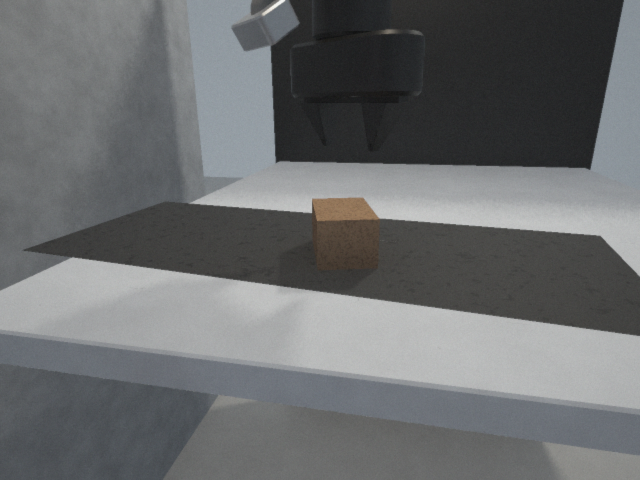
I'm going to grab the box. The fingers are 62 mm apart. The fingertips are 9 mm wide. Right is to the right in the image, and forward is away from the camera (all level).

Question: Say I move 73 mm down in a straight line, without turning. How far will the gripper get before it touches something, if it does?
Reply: About 58 mm
